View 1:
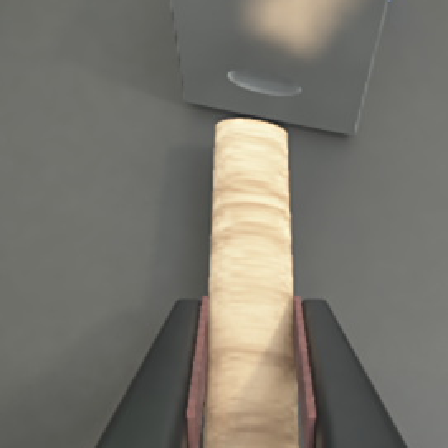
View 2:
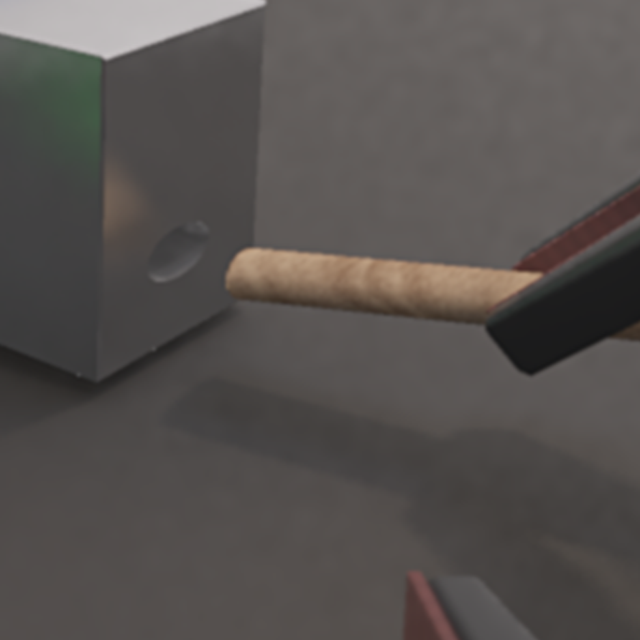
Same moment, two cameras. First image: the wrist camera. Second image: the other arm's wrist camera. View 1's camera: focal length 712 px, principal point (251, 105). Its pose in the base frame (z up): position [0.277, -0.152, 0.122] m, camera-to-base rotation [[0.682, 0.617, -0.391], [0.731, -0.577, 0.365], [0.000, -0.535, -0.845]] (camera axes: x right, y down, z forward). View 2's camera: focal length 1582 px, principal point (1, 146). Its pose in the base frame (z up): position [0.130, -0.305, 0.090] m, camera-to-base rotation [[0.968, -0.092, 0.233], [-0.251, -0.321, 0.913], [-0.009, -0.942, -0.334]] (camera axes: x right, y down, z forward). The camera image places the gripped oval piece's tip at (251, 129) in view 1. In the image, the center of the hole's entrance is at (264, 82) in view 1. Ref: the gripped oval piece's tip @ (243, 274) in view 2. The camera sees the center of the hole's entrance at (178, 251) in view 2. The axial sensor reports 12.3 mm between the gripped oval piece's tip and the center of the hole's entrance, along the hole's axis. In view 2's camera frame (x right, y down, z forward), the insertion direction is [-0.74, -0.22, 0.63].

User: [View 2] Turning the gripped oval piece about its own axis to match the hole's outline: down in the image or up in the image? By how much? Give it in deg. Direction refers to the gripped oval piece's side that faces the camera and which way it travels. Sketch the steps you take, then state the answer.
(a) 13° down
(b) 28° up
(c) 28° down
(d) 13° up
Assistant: Across its tip, its midline runs from (243, 298) to (244, 249)
Matched to the hole, that would run from (245, 297) to (242, 250)
So it's rolled about 13° up in the image
Answer: a
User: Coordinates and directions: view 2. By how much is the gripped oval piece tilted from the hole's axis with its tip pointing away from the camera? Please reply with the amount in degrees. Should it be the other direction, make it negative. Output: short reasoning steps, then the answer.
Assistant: If it were straight, the gripped oval piece would be seen about 61° from end-on
It's seen about 70° from end-on
Its back end leans 70 - 61 = 9° away from the camera, so its tip points towards the camera
Answer: -9
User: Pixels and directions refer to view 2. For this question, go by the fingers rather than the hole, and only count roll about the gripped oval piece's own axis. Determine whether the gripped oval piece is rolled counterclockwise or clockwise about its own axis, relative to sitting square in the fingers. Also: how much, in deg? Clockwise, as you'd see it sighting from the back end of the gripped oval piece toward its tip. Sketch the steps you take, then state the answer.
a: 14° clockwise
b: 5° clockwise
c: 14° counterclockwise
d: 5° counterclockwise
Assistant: Across its tip, its midline runs from (243, 298) to (244, 249)
Square in the fingers, that would run from (245, 297) to (242, 250)
So it's rolled about 14° clockwise
Answer: a
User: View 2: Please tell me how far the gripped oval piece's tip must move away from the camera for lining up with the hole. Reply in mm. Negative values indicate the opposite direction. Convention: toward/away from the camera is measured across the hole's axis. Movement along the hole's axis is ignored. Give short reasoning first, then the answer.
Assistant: View 2: tip at (243, 274), hole at (178, 251)
View 1: tip at (251, 129), hole at (264, 82)
Let g be the gap along the axis, d the offset away from view 2's camera, and s the offset downward in view 2
s ≈ 0.3 mm
In view 2 it looks 10.5 mm out along the axis: 0.85 g + 0.53 d = 10.5
In view 1 it looks 0.0 mm across the axis (right is positive): 0.94 d - 0.34 s = 0.0
Solving: g = 12.3 mm, d = 0.1 mm
Answer: -0.1
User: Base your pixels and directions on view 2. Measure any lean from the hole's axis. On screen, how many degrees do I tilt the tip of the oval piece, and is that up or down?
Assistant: 12°, up
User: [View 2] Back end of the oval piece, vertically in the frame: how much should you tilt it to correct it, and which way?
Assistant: 12°, down
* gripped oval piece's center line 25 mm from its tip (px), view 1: (251, 234)
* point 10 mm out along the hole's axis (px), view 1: (253, 120)
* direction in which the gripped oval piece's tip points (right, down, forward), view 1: [0.00, -0.78, 0.62]
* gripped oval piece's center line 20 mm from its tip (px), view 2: (372, 286)
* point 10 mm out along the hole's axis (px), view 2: (231, 268)
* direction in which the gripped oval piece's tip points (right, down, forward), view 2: [-0.87, -0.05, 0.48]
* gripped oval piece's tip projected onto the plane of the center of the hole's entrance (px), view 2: (178, 253)
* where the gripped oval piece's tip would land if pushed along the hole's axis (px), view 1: (263, 83)
